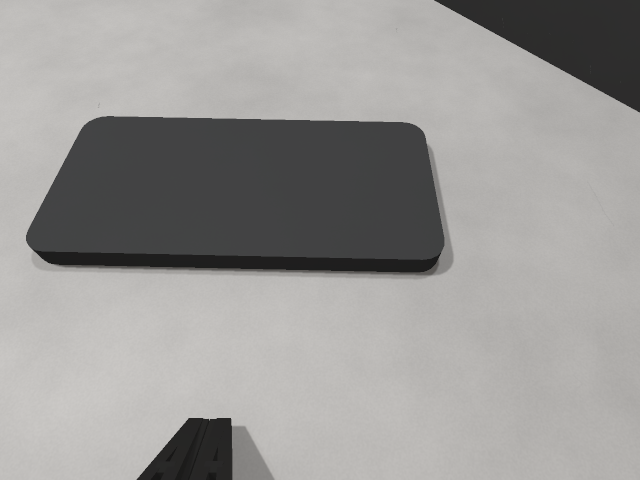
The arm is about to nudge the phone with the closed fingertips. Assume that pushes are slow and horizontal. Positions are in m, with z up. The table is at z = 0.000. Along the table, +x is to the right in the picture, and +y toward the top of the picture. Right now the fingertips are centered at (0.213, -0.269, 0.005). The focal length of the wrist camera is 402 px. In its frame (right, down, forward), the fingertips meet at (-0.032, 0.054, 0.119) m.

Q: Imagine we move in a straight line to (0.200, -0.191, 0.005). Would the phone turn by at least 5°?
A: Yes.

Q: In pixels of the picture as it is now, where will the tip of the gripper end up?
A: (207, 214)

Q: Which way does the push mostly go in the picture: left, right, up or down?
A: up

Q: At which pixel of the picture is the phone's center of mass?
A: (246, 186)

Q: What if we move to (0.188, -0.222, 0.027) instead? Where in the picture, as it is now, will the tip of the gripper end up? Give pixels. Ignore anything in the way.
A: (137, 246)
